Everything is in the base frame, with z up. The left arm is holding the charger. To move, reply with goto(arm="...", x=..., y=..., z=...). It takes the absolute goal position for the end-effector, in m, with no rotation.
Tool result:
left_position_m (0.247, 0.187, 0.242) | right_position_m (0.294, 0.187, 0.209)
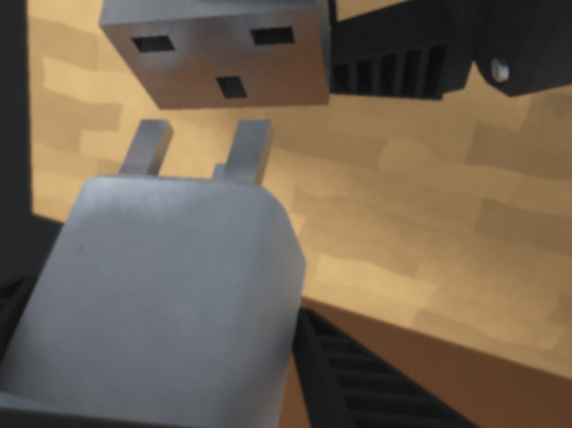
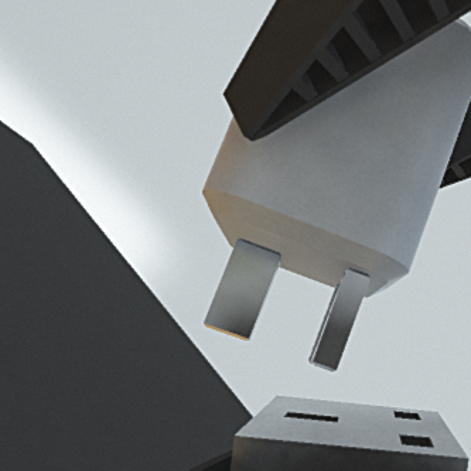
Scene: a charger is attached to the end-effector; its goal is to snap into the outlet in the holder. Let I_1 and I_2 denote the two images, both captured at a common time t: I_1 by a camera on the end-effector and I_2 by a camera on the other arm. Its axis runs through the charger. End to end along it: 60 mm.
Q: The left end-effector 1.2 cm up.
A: goto(arm="left", x=0.247, y=0.187, z=0.254)
